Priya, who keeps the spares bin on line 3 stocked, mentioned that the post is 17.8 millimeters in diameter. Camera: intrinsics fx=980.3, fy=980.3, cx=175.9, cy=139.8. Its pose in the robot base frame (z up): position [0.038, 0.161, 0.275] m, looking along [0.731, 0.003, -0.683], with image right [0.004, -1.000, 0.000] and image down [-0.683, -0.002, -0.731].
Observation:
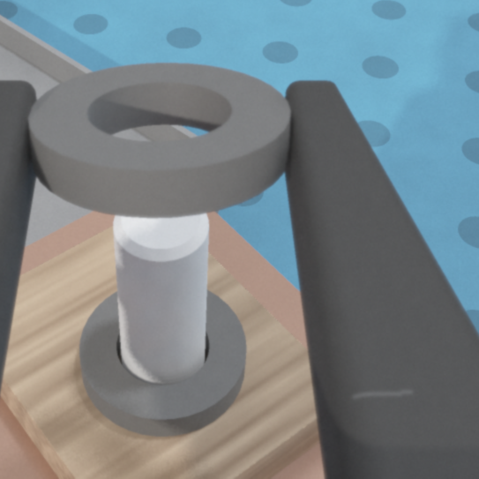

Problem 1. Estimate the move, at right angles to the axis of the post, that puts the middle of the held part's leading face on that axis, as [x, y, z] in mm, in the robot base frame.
[24.0, 0.8, 0.0]
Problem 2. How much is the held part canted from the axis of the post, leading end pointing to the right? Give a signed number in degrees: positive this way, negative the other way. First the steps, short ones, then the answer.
Leading end at (160, 154)
10 mm back along its center line: (158, 88)
If it were straight, that would be at (160, 100)
The difference has a component of 1.0 px to the left
At about 7.49 px/mm, that's 1.0 / 7.49 = 0.1 mm
Its top leans asin(0.1 / 10) = 1° that way, so its leading end points to the right
So: +1
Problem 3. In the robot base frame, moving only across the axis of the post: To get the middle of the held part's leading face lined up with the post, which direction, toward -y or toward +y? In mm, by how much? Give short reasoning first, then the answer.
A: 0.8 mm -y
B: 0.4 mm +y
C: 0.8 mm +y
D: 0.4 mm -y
Move to the right ≈ -0.1 mm, along [0.03, -1.00, 0.00]
Move away from the viewer ≈ 24.0 mm, along [1.00, 0.03, 0.00]
y: -0.1 × -1.0 + 24.0 × 0.03 = 0.8 mm
So: C
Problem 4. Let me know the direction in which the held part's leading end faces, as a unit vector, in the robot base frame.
[-0.30, -0.02, -0.95]
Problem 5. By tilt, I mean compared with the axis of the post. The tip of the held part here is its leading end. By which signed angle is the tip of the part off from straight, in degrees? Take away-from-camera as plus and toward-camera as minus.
-17°
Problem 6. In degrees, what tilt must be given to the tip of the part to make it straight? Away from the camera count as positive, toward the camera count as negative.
+17°
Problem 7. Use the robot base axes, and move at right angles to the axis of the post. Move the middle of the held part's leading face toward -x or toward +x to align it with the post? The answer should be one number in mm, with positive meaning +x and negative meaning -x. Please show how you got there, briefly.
Move to the right ≈ -0.1 mm, along [0.03, -1.00, 0.00]
Move away from the viewer ≈ 24.0 mm, along [1.00, 0.03, 0.00]
x: -0.1 × 0.03 + 24.0 × 1.0 = 24.0 mm
So: +24.0
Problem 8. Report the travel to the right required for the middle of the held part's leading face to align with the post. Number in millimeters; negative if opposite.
-0.1
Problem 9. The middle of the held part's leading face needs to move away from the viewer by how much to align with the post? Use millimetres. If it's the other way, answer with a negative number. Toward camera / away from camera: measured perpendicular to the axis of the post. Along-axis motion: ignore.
+24.0
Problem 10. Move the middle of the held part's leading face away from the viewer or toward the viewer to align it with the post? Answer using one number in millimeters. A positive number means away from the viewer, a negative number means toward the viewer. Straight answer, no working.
+24.0
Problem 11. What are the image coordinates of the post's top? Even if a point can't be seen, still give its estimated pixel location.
(160, 218)
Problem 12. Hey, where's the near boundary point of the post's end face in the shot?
(161, 248)
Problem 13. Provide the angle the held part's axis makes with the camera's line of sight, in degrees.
63
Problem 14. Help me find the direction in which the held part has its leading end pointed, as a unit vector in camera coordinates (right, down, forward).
[0.02, 0.90, 0.43]
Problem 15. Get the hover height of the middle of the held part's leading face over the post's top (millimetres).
39.5
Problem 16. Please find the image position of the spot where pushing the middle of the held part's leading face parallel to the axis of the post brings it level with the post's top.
(163, 325)
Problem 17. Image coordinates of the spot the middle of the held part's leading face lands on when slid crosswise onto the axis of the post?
(158, 48)
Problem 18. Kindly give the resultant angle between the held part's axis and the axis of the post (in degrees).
17
